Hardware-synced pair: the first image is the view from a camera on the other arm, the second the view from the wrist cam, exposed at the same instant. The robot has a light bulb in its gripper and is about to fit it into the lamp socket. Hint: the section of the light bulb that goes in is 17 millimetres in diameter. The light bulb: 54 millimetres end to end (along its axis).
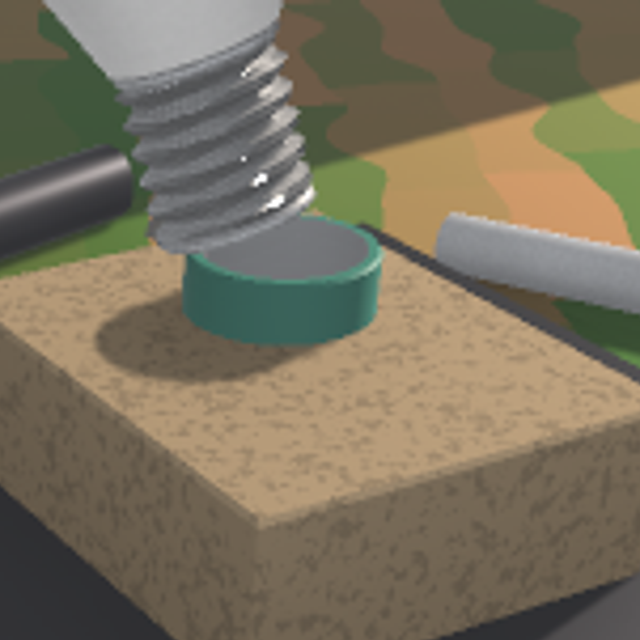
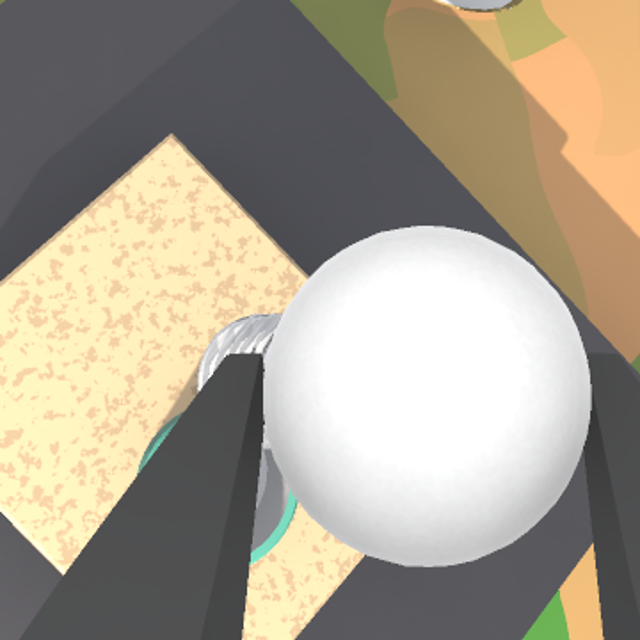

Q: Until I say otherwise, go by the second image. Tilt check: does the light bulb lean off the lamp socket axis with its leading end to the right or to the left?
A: Left

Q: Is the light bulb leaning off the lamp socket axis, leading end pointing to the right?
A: No

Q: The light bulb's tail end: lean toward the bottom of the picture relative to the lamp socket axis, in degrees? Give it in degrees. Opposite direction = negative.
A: 1

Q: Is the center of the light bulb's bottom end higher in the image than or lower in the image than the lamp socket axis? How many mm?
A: Higher, 14 mm

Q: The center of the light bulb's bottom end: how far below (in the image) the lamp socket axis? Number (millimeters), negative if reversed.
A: -14

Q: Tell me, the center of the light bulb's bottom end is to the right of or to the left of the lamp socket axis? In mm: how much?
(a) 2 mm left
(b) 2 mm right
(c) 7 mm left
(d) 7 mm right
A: b

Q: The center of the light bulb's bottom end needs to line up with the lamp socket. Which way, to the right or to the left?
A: Left
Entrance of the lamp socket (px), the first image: (283, 246)
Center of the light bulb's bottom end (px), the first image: (236, 223)
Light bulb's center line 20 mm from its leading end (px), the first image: (184, 11)
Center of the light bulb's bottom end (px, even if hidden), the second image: (253, 378)
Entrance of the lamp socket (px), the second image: (221, 488)
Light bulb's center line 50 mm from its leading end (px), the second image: (508, 394)
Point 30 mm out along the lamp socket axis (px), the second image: (261, 519)
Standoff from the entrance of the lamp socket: 7 mm
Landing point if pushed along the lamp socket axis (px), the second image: (244, 378)
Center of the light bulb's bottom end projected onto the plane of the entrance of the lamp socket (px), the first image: (231, 293)

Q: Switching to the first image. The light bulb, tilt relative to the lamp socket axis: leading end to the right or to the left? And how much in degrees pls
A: Right, 18°

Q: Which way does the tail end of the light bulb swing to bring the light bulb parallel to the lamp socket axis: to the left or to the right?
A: Right

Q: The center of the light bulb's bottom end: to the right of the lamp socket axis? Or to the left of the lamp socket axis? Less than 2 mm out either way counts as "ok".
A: Left
